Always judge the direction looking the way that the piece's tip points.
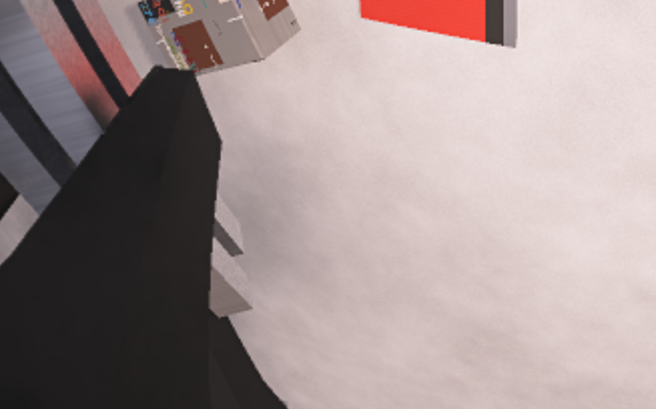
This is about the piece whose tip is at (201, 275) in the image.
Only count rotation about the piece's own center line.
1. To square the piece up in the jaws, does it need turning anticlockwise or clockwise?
clockwise
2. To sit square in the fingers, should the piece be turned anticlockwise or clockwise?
clockwise
